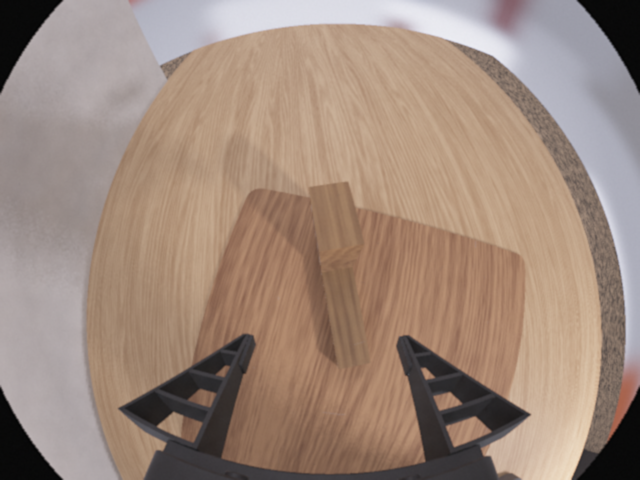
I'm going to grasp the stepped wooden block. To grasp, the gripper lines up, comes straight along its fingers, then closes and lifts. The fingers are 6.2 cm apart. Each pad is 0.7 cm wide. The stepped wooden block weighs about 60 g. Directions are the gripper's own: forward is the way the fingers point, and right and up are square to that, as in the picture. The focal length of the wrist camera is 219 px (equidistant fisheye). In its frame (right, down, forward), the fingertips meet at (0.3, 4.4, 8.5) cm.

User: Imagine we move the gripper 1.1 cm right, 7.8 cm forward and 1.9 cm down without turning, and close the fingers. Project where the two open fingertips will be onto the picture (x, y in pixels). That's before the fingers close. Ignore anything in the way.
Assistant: (300, 285) and (380, 285)

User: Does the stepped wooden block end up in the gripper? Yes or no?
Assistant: No
